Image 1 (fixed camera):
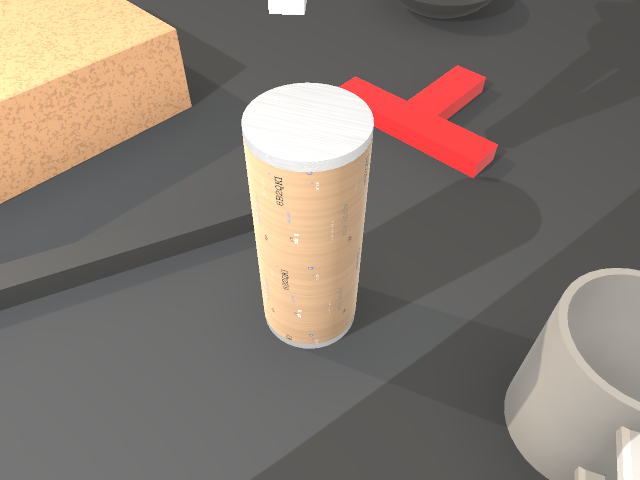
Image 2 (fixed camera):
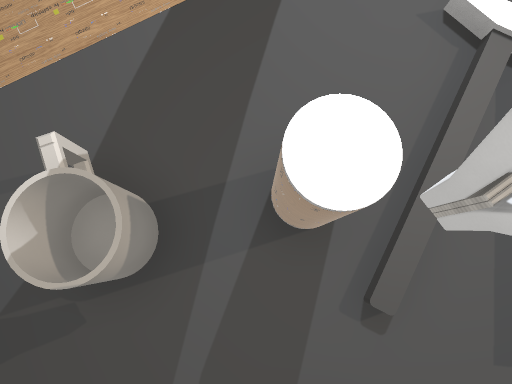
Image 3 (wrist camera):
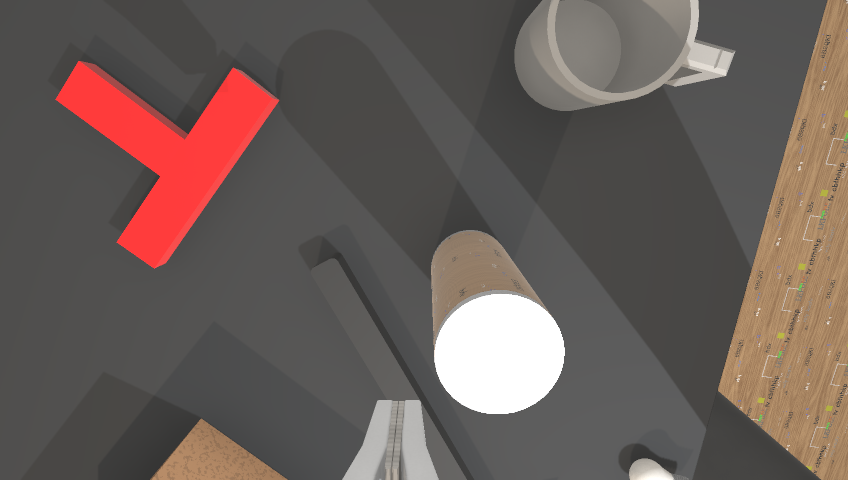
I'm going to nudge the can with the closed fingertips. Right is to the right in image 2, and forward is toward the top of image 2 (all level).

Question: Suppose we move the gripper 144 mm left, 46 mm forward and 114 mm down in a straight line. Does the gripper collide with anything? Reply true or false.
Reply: true
